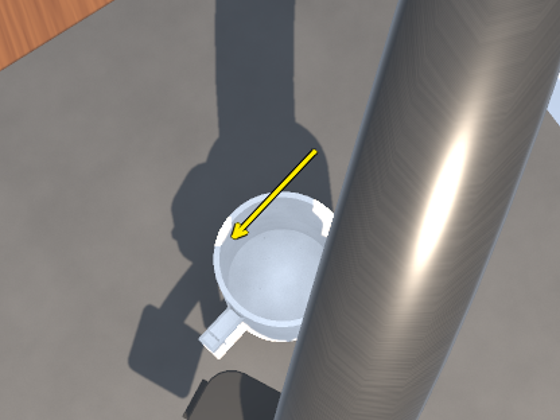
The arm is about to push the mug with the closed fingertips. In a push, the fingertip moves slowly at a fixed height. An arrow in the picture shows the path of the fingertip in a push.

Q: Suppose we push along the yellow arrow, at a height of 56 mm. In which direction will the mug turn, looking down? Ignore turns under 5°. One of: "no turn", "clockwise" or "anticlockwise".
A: anticlockwise
